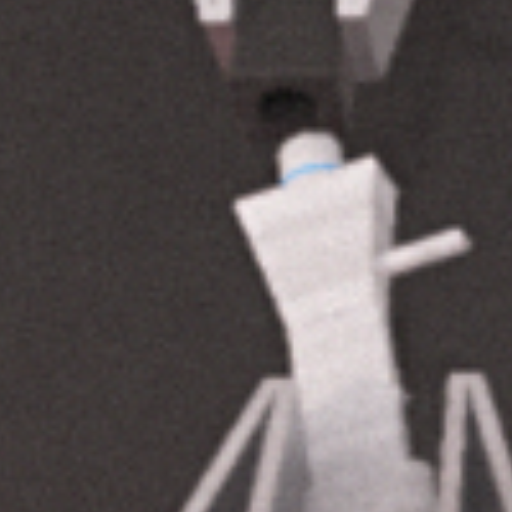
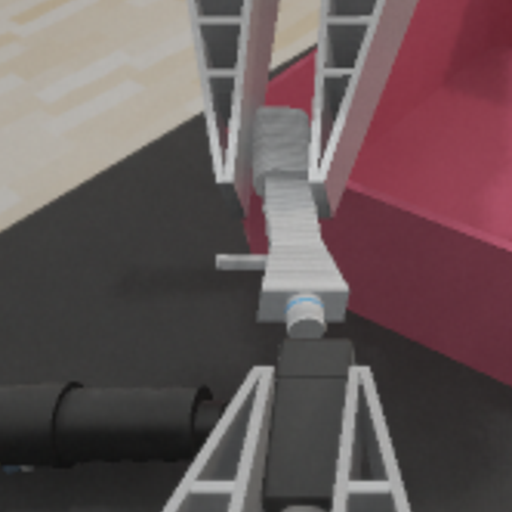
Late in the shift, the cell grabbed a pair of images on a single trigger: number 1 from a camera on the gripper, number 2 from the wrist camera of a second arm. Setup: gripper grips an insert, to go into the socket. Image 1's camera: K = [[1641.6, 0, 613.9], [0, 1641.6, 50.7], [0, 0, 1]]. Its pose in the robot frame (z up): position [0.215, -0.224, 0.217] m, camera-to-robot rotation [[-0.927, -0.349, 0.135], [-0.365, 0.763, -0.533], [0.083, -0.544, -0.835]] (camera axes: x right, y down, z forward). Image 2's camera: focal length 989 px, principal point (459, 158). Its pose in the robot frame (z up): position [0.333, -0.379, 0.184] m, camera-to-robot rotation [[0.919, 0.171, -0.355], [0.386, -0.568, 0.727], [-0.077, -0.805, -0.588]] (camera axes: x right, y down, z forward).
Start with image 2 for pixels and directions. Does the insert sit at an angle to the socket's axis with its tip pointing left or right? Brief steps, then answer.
Tip at (306, 331)
50 mm back along its center line: (280, 136)
If it were straight, that would be at (331, 100)
The difference has a component of 47.4 px left
At about 5.31 px/mm, that's 47.4 / 5.31 = 8.9 mm
Its rear end leans asin(8.9 / 50) = 10° that way, so its tip points right
Final answer: right

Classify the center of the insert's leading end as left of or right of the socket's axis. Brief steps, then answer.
Tip at (306, 331), socket at (319, 357)
Gap along the axis ≈ 5.0 mm
Pushed straight in, it lands at (303, 359)
Its miss has a component of 15.8 px left
Scale that way ≈ 6.67 px/mm
Offset = 15.8 / 6.67 = 2.4 mm
Final answer: left

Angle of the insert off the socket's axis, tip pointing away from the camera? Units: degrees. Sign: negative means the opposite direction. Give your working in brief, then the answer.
Tip at (306, 331)
50 mm back along its center line: (280, 136)
If it were straight, that would be at (331, 100)
The difference has a component of 34.2 px away from the camera
At about 3.63 px/mm, that's 34.2 / 3.63 = 9.4 mm
Its rear end leans asin(9.4 / 50) = 11° that way, so its tip points towards the camera
Final answer: -11
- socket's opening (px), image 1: (288, 109)
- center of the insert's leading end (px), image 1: (309, 150)
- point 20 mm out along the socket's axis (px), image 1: (265, 268)
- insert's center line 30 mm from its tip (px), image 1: (354, 430)
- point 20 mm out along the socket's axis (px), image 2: (329, 249)
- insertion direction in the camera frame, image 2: [0.01, 0.75, -0.66]
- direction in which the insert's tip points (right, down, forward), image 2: [0.22, 0.62, -0.76]
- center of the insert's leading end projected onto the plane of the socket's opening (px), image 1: (314, 113)
